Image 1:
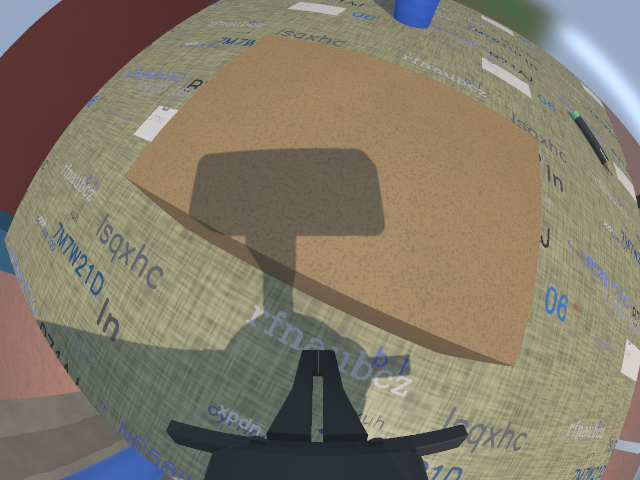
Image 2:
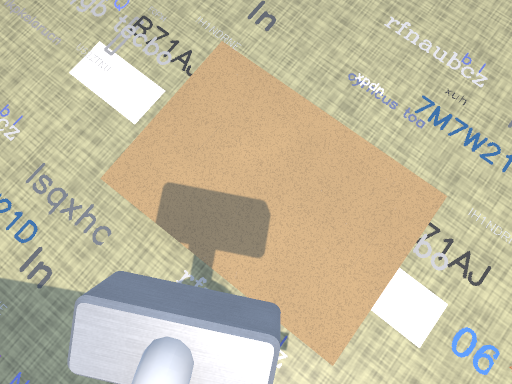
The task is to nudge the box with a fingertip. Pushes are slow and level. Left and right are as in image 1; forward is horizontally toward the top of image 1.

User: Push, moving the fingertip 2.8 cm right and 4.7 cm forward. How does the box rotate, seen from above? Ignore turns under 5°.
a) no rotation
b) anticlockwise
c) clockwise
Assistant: b
